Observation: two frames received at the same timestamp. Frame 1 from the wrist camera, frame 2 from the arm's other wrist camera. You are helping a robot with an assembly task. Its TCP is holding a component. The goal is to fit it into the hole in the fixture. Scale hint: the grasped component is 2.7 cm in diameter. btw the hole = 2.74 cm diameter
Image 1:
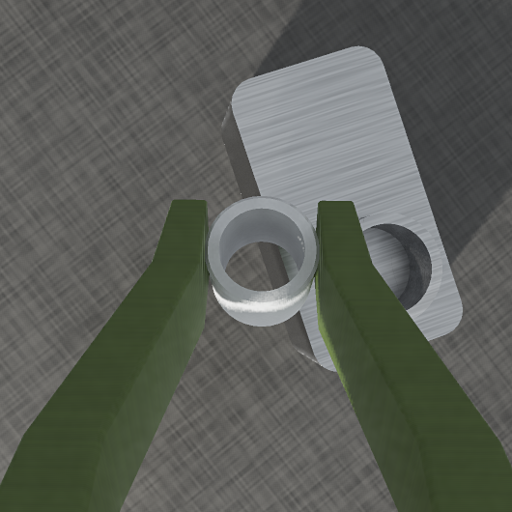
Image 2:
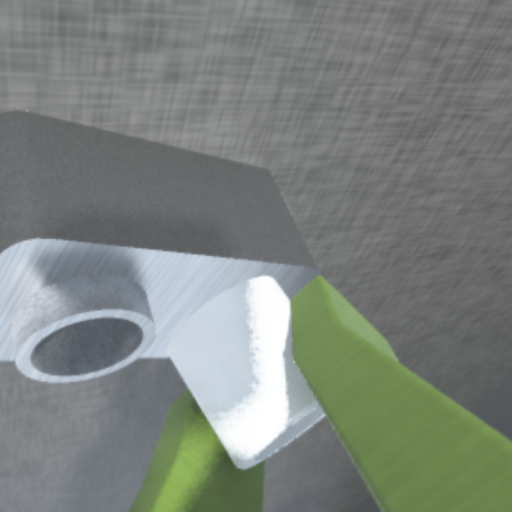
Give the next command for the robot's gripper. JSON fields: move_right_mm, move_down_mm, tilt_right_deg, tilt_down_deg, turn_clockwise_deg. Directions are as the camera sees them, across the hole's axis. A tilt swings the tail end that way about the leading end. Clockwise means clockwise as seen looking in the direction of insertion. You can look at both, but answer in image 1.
{"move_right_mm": 40.6, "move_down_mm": -2.3, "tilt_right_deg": 7, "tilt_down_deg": 14, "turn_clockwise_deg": 0}
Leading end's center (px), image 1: [261, 277]
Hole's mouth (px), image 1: [387, 269]
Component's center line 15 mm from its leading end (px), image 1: [261, 262]
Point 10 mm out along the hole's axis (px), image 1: [398, 268]
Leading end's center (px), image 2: [223, 317]
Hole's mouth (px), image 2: [89, 348]
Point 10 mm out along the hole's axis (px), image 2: [95, 384]
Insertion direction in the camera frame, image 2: [-0.35, -0.74, 0.57]
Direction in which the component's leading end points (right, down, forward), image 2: [-0.56, -0.73, 0.39]
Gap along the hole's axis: 17 mm
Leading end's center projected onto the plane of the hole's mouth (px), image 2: [201, 255]
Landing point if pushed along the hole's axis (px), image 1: [254, 276]
